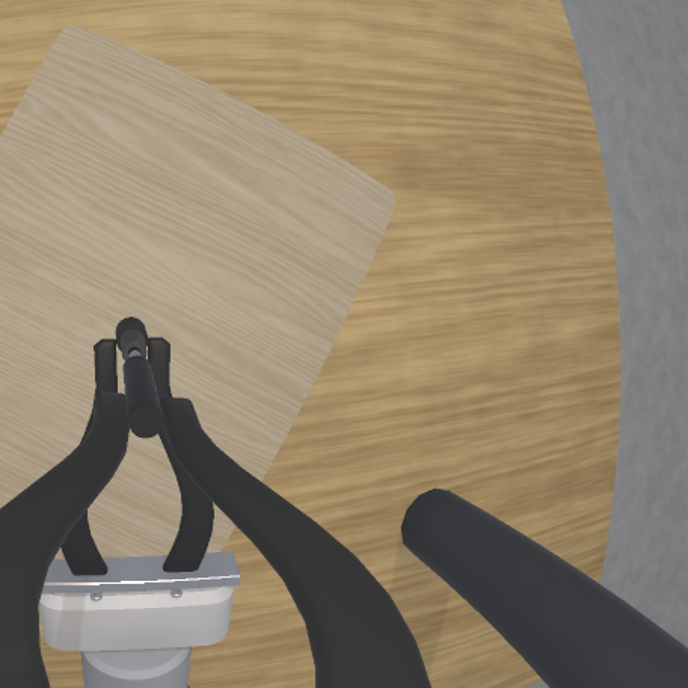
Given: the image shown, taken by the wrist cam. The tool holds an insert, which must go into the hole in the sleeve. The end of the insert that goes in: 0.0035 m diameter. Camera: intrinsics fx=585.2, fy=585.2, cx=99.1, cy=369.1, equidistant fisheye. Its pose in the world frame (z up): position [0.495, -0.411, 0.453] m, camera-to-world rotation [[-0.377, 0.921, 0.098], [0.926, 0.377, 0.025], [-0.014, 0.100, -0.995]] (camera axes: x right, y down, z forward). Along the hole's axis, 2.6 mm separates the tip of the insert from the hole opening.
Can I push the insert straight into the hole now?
Yes. It's lined up and straight, so push it straight in.
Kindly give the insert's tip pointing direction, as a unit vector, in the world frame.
[-0.20, -0.08, -0.98]
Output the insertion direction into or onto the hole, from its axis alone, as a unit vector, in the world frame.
[-0.20, -0.08, -0.98]
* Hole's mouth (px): x=134, y=353
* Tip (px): x=134, y=355
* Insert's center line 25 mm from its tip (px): x=139, y=382
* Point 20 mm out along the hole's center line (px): x=137, y=373
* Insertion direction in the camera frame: [0.01, -0.31, 0.95]
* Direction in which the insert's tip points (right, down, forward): [0.01, -0.31, 0.95]
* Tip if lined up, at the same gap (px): x=134, y=355
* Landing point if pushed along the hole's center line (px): x=134, y=353
